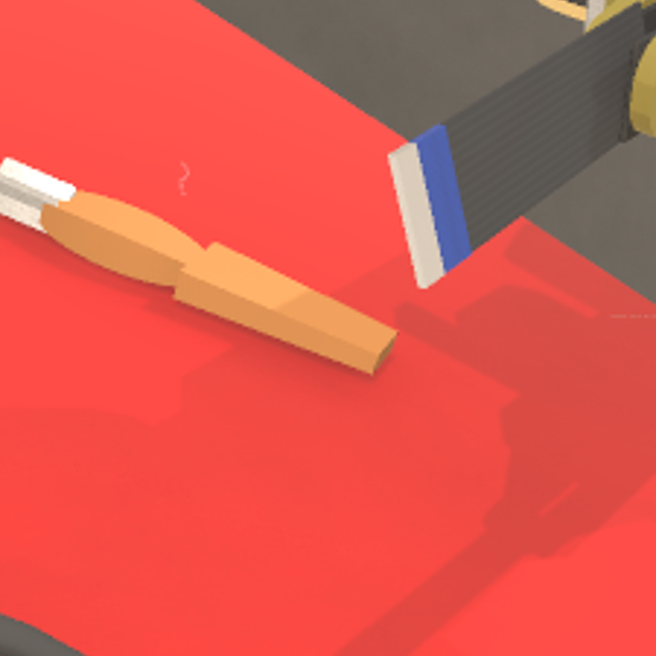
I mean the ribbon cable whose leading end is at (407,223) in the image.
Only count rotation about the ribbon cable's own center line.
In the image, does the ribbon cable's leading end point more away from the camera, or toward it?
Toward
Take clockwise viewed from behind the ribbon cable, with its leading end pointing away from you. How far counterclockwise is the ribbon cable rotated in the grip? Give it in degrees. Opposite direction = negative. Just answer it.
-15
